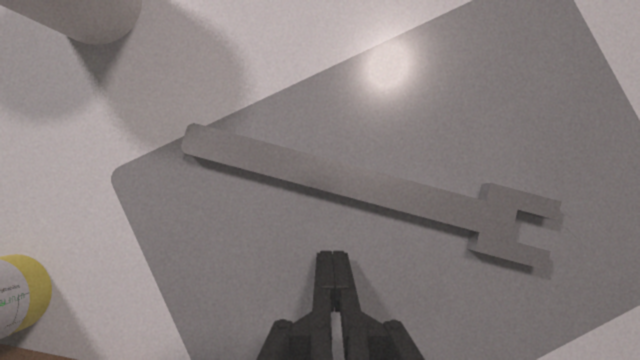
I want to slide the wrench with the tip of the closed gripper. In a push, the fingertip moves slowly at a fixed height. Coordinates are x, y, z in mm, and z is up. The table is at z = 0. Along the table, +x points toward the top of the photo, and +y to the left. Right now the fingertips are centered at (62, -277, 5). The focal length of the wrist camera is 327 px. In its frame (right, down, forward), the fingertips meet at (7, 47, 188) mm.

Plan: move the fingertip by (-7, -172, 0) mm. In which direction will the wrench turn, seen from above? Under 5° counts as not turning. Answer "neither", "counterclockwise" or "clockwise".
neither
